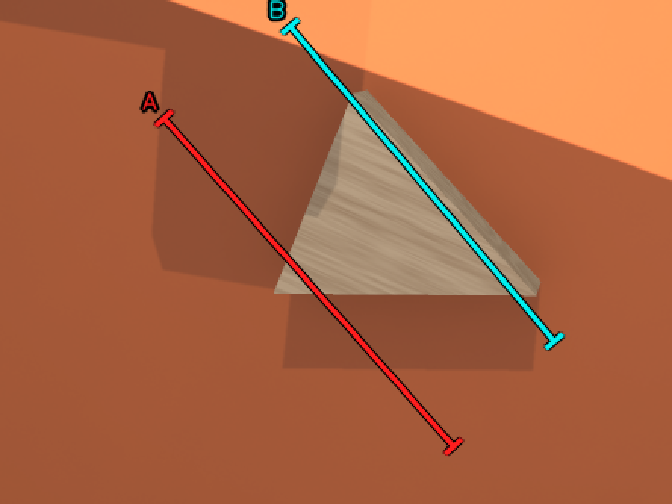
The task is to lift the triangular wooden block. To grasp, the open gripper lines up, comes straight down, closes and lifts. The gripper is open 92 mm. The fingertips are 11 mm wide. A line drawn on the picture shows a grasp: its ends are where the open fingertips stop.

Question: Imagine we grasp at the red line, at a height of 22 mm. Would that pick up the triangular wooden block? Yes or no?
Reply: No
